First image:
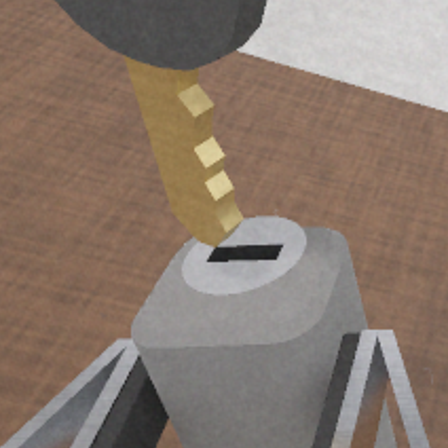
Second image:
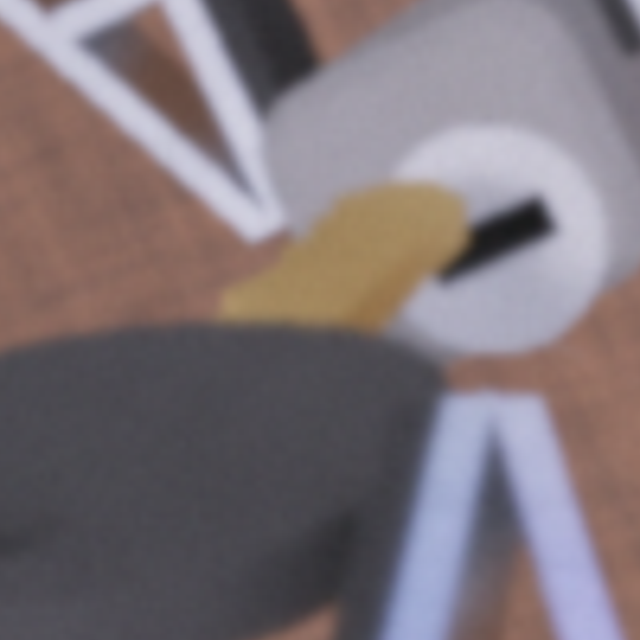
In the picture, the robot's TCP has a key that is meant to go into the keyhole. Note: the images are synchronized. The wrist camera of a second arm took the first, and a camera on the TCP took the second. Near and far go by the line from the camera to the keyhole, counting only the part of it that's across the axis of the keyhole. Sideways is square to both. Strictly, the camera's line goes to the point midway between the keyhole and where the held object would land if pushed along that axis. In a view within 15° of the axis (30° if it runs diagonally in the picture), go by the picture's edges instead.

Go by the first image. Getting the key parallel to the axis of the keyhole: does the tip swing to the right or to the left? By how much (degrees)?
3° right

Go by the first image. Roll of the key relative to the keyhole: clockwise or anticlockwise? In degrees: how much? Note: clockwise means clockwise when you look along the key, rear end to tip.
25° clockwise

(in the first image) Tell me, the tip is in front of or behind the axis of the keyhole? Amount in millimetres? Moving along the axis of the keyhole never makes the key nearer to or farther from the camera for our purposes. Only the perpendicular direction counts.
4.4 mm in front

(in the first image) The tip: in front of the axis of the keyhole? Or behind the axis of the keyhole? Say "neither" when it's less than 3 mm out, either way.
In front

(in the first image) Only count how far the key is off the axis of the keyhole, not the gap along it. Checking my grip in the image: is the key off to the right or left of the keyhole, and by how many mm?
Left, 2.4 mm

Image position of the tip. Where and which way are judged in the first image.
(215,238)

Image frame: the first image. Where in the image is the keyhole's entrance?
(245,253)

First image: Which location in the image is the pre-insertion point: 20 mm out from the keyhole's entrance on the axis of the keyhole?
(198,110)

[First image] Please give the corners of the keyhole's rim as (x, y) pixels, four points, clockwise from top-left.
(215,246), (284,244), (276,260), (205,262)

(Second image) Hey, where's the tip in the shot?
(416,200)

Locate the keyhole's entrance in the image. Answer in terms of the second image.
(491,240)

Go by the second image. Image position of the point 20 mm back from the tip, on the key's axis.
(271,335)

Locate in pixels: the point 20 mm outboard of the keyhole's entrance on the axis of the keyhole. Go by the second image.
(383,364)

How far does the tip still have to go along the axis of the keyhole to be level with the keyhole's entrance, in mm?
6.6 mm

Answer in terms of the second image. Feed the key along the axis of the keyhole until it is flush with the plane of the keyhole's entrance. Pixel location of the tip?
(451,167)

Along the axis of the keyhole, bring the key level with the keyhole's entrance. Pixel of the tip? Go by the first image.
(231,282)
